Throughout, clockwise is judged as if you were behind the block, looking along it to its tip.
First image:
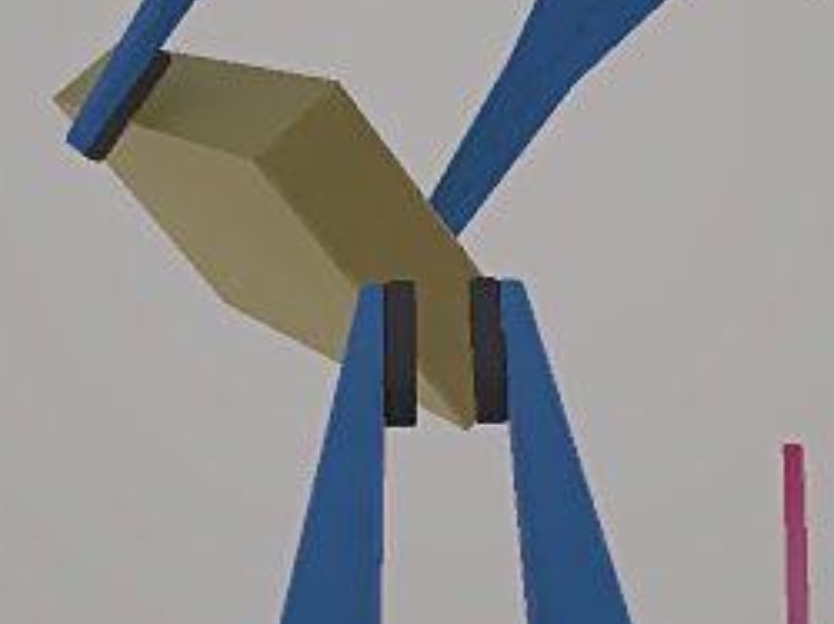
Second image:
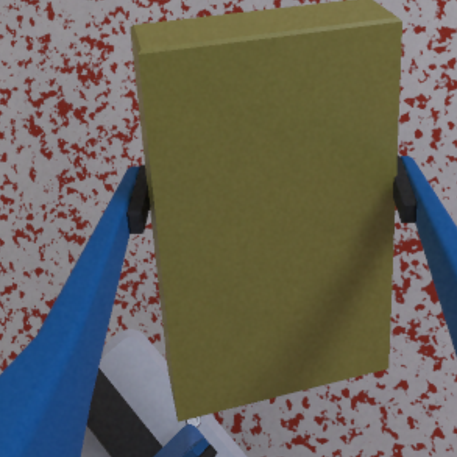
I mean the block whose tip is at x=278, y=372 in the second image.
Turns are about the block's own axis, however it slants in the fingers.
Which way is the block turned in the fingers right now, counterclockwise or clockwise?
counterclockwise
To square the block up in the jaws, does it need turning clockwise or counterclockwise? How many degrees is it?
15 degrees clockwise
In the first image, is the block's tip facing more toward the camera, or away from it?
toward
